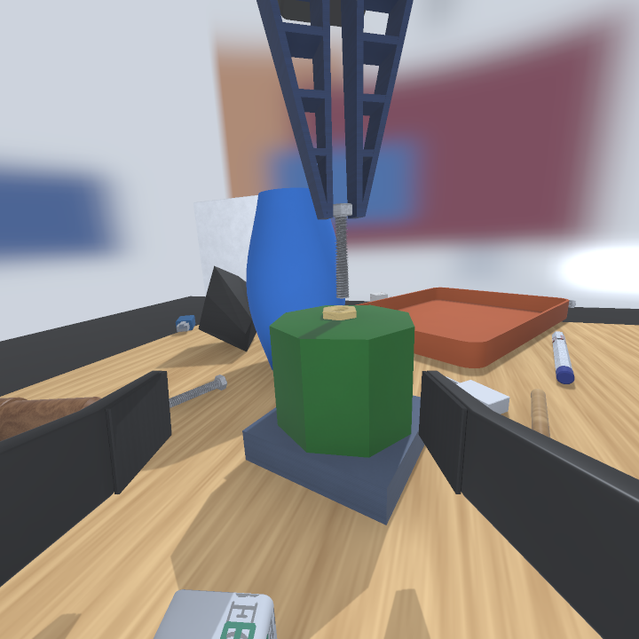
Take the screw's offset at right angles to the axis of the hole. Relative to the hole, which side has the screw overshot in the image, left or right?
Right
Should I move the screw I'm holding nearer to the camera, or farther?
I should move it farther.
